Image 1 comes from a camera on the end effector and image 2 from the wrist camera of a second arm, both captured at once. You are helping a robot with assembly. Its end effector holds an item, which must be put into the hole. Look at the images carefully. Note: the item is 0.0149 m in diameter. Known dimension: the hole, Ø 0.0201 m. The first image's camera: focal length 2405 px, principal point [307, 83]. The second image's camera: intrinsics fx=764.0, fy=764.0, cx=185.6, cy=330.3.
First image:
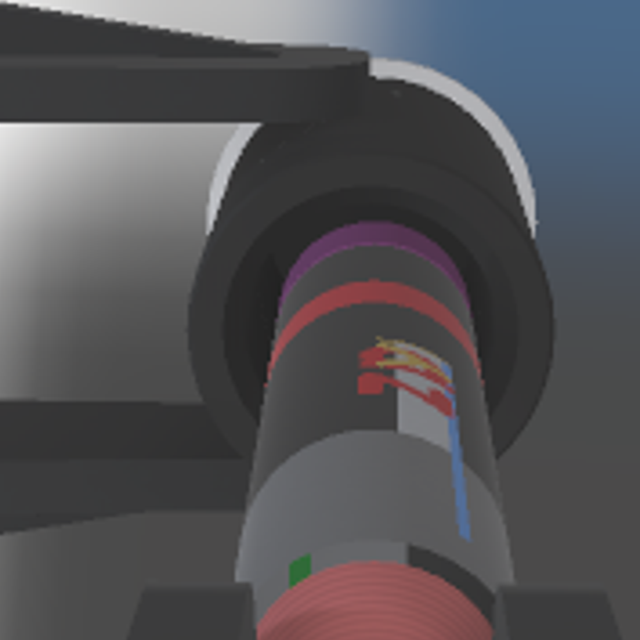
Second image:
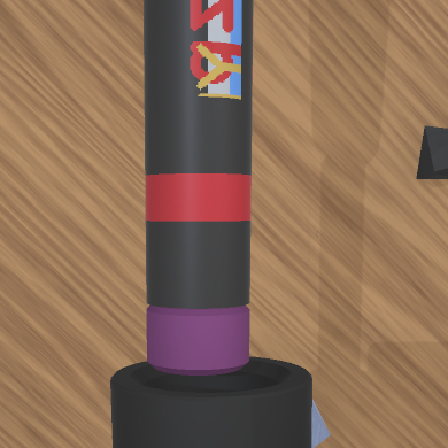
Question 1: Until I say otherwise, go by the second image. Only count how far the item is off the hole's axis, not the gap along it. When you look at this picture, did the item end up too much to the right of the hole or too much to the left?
left
